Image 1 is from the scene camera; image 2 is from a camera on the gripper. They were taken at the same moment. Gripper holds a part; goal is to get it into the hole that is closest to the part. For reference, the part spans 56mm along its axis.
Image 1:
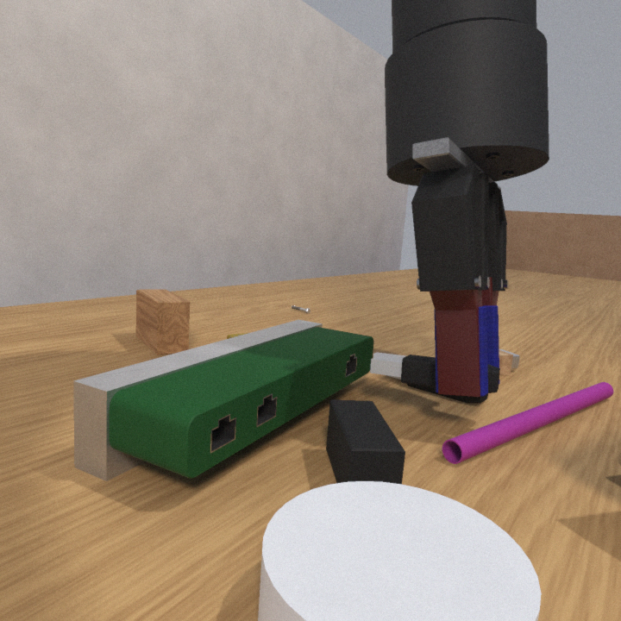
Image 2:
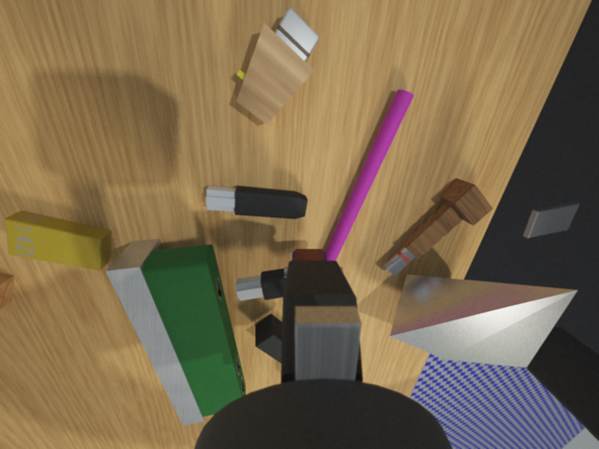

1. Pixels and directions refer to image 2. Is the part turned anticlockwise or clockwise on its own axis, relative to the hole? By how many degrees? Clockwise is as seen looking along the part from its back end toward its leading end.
5° clockwise

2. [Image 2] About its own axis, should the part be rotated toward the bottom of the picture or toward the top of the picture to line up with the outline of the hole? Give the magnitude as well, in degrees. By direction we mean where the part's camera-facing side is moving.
5° down

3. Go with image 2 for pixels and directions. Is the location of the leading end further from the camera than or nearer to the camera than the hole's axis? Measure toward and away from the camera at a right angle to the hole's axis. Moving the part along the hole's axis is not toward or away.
Nearer

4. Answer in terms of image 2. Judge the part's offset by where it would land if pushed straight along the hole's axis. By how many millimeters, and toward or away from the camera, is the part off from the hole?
3 mm toward the camera.

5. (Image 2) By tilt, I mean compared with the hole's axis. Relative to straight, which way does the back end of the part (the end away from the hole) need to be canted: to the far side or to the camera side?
Far side

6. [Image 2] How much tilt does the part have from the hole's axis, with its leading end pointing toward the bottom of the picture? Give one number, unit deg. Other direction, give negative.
1
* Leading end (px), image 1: [374, 364]
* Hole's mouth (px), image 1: [351, 366]
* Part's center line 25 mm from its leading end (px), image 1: [426, 371]
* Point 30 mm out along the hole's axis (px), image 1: [410, 379]
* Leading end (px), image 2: [238, 289]
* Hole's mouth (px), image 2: [219, 288]
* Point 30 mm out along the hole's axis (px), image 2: [268, 282]
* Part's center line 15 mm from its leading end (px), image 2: [262, 285]
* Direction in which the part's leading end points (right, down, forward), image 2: [-0.99, 0.15, -0.05]
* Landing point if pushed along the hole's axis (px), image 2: [218, 292]
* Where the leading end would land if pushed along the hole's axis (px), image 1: [352, 359]

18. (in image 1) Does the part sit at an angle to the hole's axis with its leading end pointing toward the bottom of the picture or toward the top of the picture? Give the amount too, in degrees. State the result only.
4° down

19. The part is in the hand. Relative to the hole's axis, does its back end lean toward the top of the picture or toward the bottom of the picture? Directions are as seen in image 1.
Up
